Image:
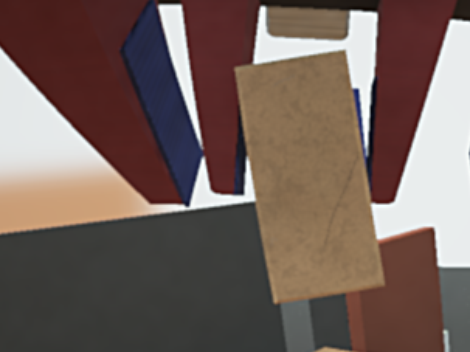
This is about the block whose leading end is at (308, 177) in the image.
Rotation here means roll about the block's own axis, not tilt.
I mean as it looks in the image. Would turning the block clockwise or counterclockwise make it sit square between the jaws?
Clockwise
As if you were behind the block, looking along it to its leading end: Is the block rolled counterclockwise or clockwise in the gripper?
Clockwise
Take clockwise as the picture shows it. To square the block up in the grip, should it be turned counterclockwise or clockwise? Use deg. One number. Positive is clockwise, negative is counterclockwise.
13
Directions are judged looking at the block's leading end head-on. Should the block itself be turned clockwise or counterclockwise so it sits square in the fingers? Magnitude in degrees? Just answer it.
Clockwise, 13°
